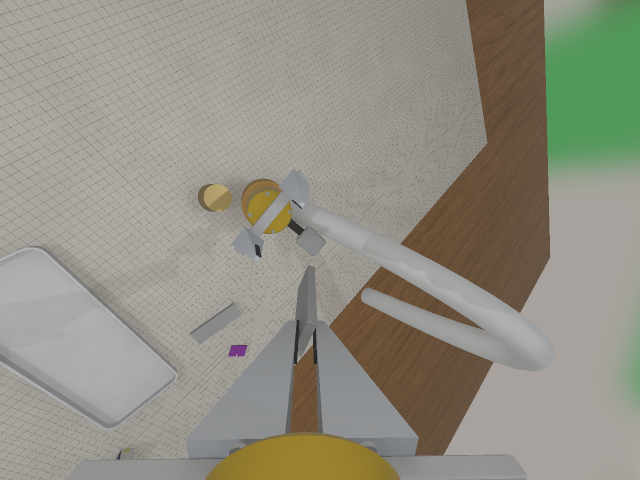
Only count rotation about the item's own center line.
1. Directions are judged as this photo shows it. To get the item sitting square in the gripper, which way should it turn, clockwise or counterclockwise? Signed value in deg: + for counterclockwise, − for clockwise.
21
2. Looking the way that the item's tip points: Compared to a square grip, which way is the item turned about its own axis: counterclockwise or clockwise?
clockwise
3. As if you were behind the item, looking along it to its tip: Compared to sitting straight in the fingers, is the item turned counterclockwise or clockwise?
clockwise
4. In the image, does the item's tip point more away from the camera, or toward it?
away
